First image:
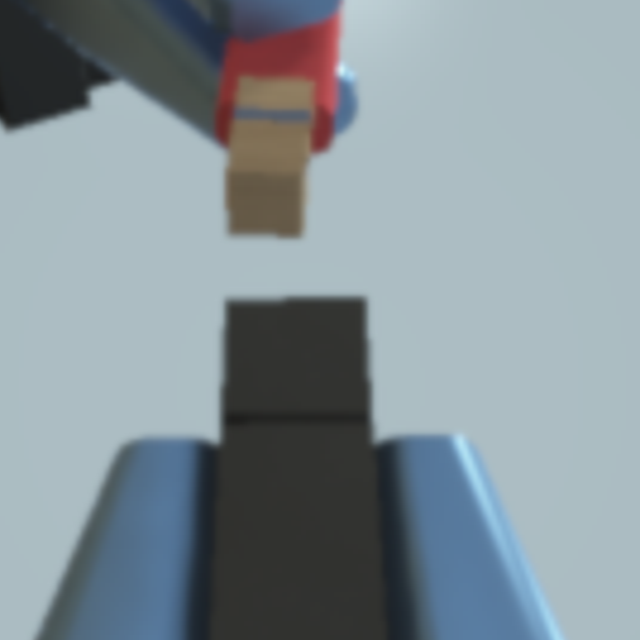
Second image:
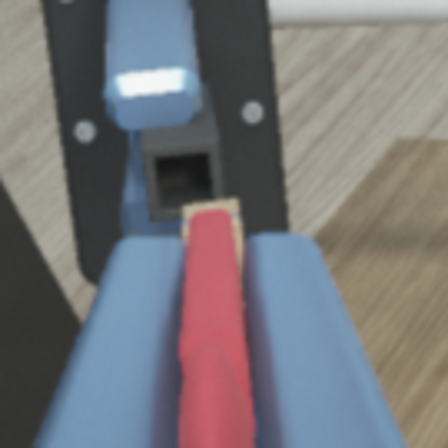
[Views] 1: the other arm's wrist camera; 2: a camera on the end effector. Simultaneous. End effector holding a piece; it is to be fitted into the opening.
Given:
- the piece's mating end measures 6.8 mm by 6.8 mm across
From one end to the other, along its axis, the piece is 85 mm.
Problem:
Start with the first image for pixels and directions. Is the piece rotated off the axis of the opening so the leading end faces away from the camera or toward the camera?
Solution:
Toward
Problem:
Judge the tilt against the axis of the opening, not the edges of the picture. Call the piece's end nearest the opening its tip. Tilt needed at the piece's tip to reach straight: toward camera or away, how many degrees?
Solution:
Away, 2°
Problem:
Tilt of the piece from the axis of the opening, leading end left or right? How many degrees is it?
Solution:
Left, 3°
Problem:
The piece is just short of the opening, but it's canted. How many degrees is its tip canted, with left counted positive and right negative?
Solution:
+3°
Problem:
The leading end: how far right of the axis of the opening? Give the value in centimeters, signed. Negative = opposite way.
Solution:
-0.26
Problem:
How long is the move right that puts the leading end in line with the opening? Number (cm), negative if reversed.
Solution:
0.26
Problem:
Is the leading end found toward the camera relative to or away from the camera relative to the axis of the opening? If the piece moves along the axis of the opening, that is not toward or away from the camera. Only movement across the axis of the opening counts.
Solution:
Toward
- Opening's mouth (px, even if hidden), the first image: (295, 349)
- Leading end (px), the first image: (264, 205)
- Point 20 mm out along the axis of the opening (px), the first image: (294, 206)
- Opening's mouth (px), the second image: (184, 181)
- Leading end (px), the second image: (214, 227)
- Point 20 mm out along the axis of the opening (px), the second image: (187, 221)
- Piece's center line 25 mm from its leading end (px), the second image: (215, 280)
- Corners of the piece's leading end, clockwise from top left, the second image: (185, 205), (237, 198), (243, 249), (192, 255)
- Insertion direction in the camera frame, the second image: [-0.04, -0.25, 0.97]
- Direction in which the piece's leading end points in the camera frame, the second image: [0.00, -0.20, 0.98]
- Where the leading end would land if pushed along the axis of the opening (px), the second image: (210, 196)
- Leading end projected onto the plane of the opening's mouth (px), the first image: (263, 315)
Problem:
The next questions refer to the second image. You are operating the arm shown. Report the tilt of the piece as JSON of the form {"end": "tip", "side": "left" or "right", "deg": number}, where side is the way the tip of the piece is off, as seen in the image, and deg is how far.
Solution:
{"end": "tip", "side": "right", "deg": 2}
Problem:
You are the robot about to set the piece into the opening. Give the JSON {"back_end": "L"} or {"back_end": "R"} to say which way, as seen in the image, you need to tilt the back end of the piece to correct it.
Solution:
{"back_end": "R"}
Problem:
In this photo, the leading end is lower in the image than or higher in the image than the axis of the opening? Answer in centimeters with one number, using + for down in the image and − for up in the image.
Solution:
0.22
